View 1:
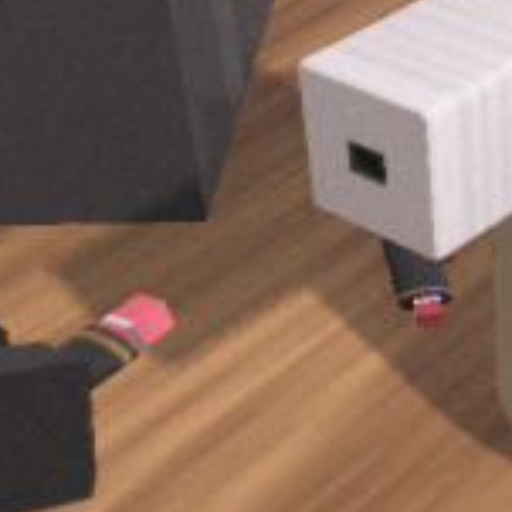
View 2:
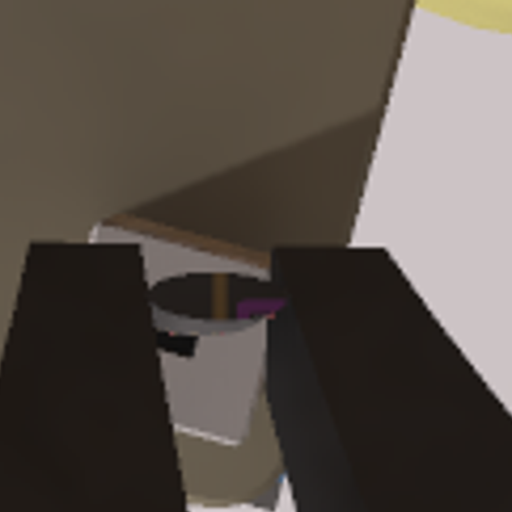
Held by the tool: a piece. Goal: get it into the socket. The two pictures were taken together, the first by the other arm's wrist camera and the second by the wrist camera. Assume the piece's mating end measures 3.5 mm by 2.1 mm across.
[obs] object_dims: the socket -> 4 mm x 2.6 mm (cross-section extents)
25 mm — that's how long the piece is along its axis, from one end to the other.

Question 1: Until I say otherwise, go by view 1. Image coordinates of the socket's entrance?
(366,163)

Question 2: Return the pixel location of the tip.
(156,309)

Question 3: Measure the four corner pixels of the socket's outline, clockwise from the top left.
(348,141), (383,156), (385,185), (351,169)

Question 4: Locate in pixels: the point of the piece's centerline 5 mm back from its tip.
(106,345)

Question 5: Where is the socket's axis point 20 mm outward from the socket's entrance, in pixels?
(182,269)

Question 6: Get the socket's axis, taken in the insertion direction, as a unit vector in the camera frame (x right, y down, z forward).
[0.67, -0.52, 0.52]

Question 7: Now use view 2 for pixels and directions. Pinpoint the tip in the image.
(196,318)

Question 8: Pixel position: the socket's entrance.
(169,332)

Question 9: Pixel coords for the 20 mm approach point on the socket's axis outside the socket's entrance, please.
(165,354)

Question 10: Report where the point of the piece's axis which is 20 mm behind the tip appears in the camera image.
(212,301)

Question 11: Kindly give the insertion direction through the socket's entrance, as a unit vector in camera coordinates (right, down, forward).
[0.11, 0.06, 0.99]

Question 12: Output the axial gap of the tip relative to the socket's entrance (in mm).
22.1 mm

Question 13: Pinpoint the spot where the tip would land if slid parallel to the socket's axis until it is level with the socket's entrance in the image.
(197,299)

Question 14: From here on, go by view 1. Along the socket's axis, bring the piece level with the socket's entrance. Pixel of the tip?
(358,190)

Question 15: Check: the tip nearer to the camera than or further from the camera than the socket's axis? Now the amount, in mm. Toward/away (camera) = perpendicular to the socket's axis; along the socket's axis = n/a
further, 2.9 mm

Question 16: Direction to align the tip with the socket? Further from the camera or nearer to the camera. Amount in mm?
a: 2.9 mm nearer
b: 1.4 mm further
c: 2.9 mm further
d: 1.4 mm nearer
a

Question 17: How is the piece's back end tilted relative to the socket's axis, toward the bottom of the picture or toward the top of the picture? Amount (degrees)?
down, 4.9 deg

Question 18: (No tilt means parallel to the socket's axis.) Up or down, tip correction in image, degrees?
Down 4.9°

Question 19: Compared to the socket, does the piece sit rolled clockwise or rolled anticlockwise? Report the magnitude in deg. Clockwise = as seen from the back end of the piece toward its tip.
anticlockwise, 14.5 deg

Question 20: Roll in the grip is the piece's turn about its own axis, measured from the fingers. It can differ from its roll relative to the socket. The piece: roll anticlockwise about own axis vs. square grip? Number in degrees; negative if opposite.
-0.7

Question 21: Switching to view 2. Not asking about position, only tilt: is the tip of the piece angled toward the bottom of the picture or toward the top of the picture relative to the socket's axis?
down

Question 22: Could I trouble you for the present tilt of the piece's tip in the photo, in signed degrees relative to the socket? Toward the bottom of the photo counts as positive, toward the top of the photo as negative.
+6.5°
